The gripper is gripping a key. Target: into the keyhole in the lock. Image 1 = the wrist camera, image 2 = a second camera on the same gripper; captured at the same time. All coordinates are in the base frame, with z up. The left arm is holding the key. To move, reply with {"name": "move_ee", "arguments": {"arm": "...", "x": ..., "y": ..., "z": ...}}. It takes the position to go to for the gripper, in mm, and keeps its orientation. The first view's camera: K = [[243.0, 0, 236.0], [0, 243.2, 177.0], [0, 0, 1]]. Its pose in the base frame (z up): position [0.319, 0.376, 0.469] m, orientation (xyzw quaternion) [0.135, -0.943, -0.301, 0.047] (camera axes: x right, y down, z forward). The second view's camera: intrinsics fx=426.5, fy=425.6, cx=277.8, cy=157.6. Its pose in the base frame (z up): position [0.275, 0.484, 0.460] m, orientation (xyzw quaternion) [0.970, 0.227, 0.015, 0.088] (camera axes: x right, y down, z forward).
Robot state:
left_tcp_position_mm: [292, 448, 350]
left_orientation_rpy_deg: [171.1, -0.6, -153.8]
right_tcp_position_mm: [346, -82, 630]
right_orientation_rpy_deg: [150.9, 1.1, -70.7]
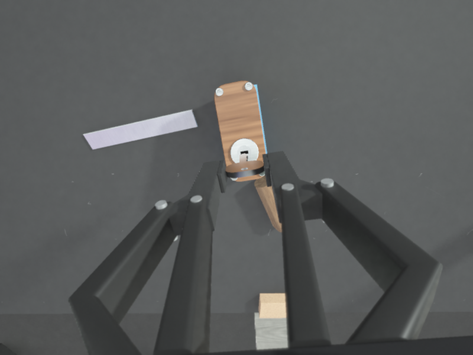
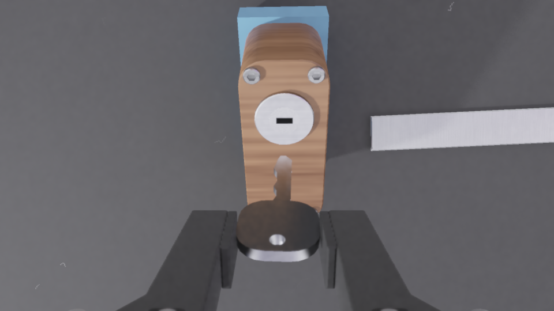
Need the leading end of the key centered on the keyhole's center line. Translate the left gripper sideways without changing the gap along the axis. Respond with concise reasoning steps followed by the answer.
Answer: Now at [292, 448, 350]
Move by [1, 0, 0]
x: 292 + 1 = 293
y: 448 + 0 = 448
z: 350 + 0 = 350
=> {"name": "move_ee", "arguments": {"arm": "left", "x": 293, "y": 448, "z": 350}}
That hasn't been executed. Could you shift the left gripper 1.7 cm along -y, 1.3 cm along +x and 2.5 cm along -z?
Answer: {"name": "move_ee", "arguments": {"arm": "left", "x": 305, "y": 431, "z": 325}}
